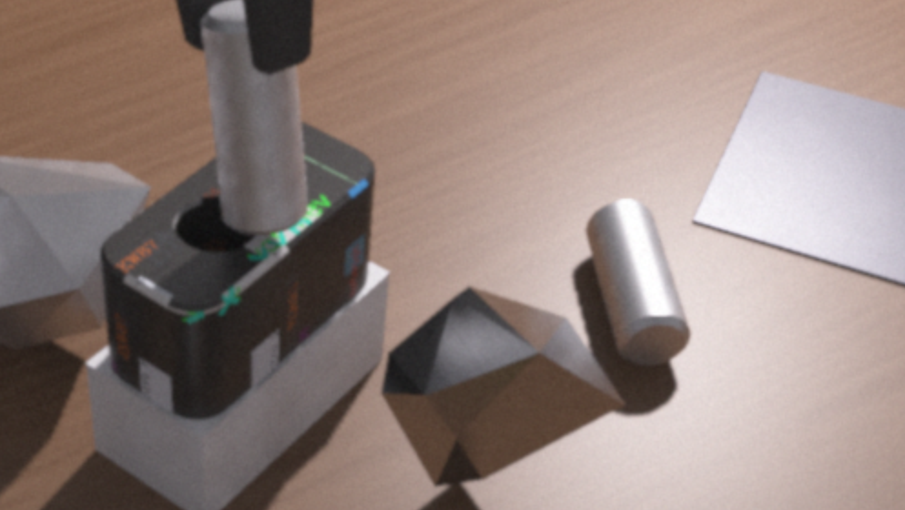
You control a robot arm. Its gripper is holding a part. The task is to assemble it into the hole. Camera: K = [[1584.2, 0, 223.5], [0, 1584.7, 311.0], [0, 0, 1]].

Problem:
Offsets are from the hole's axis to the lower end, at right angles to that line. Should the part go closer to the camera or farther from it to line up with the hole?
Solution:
Farther
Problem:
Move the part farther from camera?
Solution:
Yes
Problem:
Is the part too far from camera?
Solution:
No
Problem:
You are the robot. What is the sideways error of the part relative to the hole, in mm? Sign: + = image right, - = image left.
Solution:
+11.5 mm
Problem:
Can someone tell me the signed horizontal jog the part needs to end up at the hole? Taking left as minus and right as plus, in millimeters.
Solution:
-11.5 mm
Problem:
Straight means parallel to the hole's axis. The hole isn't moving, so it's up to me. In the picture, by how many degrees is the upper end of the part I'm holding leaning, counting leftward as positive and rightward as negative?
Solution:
5°
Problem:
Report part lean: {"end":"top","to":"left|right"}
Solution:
{"end":"top","to":"left"}
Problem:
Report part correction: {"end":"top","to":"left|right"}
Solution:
{"end":"top","to":"right"}
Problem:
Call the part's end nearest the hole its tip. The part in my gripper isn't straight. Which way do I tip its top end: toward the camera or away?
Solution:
Toward the camera.
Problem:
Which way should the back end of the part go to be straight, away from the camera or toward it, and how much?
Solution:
Toward the camera, 16 degrees.
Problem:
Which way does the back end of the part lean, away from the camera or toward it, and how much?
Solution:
Away from the camera, 16 degrees.
